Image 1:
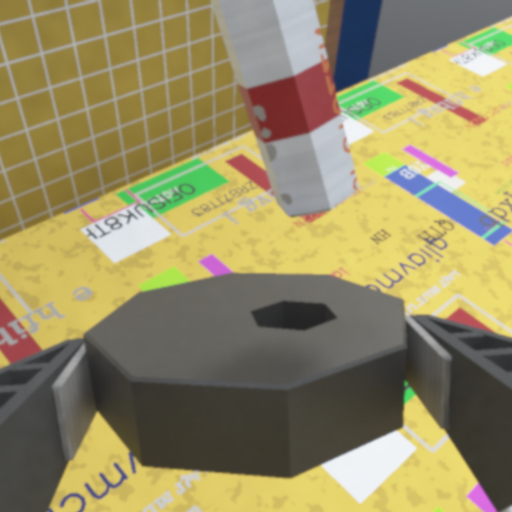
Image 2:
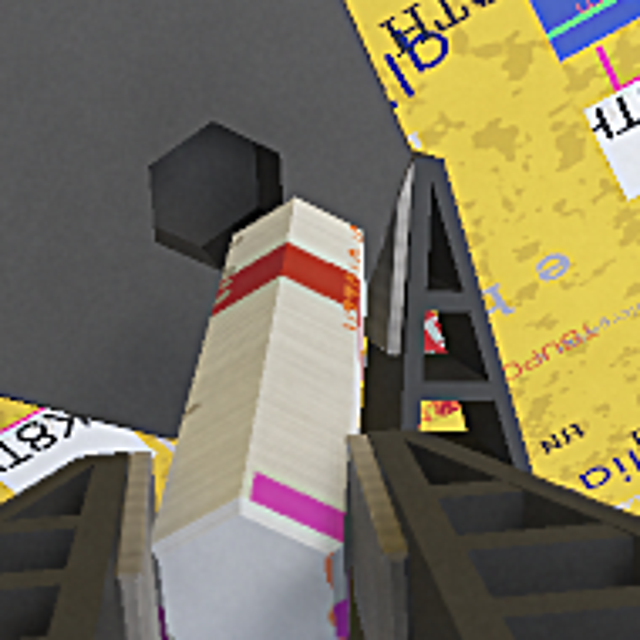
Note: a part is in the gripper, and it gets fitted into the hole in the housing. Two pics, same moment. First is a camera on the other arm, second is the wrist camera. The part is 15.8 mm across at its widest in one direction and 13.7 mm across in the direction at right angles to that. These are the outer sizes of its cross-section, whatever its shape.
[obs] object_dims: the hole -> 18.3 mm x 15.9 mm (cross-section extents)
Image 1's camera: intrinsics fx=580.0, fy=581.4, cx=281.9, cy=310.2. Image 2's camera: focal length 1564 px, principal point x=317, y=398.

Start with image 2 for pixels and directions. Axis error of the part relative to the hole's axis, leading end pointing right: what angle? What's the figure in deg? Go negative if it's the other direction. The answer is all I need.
+17
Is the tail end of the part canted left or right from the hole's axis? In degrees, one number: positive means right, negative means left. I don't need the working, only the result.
-17
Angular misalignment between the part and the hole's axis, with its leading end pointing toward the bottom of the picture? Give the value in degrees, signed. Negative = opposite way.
-9
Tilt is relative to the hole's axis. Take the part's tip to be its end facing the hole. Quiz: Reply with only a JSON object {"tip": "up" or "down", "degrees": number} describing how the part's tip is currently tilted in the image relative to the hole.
{"tip": "up", "degrees": 9}
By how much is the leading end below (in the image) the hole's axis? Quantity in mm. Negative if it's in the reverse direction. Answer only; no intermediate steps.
+3.4
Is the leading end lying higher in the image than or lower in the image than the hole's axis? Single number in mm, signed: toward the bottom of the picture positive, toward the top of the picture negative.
+3.4
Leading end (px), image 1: x=318, y=200
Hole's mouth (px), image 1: x=293, y=314
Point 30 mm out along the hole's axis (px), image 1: x=288, y=159
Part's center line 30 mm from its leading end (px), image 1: x=267, y=24
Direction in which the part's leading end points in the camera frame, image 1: [0.29, 0.82, 0.50]
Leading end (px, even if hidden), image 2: x=300, y=265
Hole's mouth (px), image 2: x=217, y=197
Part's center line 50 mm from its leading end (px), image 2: x=264, y=496
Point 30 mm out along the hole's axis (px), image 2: x=272, y=249
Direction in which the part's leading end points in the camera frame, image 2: [0.05, -0.44, 0.90]
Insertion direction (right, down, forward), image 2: [-0.24, -0.29, 0.92]
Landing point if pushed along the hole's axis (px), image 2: x=256, y=224
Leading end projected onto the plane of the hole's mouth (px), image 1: x=319, y=318
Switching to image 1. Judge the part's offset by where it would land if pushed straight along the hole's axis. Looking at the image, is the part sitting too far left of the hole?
No
